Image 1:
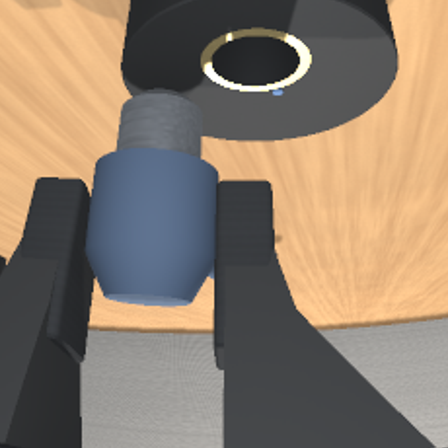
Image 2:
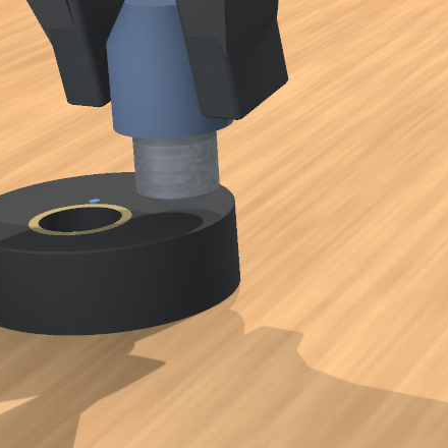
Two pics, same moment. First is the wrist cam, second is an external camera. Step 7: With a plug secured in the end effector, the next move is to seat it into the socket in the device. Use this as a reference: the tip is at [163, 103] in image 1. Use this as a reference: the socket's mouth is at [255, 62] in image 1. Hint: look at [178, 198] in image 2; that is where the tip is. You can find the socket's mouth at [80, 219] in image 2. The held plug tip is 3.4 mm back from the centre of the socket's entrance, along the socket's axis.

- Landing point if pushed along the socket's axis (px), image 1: [164, 87]
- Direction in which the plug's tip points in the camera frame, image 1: [0.02, -0.88, 0.47]
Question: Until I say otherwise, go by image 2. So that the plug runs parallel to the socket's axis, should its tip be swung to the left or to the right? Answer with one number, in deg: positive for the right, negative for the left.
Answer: 1
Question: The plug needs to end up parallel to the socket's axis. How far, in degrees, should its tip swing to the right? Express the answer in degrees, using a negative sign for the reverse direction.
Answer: 1
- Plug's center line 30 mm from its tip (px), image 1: [150, 264]
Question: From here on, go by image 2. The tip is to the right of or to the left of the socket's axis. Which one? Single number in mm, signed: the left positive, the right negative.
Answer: -18.3
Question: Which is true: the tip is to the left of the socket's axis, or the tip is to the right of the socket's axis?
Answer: Right
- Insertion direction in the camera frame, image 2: [0.09, 0.92, 0.37]
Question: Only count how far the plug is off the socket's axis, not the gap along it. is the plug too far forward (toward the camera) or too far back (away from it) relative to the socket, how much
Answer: too far forward, 4.6 mm
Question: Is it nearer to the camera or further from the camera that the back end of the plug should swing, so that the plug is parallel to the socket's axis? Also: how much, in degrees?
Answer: Further, 1 deg
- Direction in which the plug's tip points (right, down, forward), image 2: [0.08, 0.92, 0.38]
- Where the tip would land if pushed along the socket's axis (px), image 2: [180, 216]
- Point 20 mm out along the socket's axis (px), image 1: [258, 169]
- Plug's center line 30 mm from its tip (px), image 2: [167, 33]
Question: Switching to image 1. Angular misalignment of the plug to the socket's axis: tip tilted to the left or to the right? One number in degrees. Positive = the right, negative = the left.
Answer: 1
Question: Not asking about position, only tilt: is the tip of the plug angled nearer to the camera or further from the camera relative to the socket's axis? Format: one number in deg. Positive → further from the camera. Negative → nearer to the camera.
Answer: 0
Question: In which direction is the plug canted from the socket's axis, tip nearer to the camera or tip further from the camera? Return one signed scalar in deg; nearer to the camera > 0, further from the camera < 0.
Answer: 0
